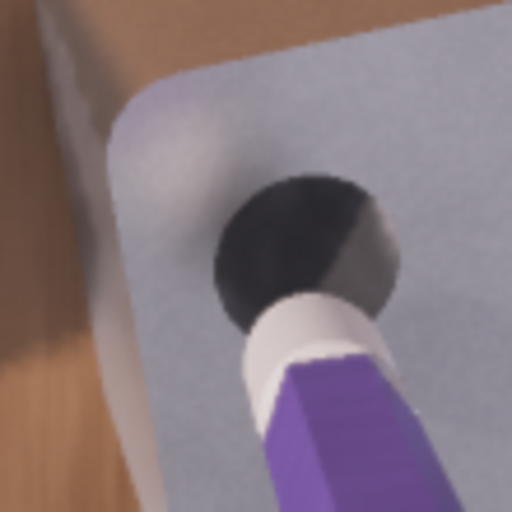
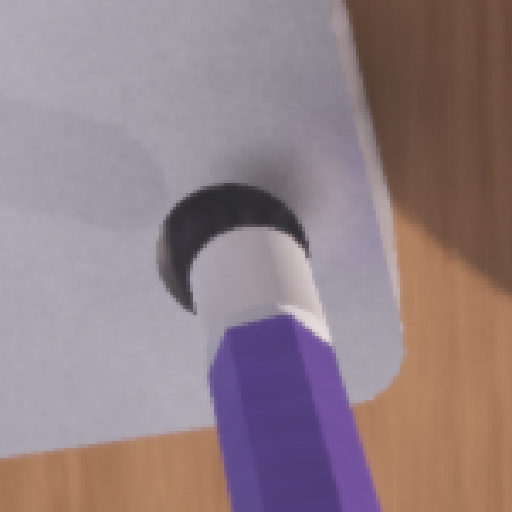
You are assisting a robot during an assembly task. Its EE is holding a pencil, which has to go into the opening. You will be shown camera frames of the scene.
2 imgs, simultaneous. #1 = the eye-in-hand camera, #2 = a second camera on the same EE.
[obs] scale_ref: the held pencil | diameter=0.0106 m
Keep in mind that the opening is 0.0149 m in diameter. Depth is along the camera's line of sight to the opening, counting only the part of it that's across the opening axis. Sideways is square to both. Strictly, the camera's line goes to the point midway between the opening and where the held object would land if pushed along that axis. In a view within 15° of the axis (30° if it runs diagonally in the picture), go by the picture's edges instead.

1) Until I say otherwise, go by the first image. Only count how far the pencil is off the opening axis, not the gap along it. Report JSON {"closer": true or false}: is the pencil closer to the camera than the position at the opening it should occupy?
{"closer": false}

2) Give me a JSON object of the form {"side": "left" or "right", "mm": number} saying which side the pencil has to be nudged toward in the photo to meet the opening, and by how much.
{"side": "right", "mm": 3}

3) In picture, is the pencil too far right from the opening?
No

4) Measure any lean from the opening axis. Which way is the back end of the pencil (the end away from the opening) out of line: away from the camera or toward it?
Toward it

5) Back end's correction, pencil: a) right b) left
a

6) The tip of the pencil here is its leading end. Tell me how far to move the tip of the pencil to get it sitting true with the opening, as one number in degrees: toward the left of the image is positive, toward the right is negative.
2°
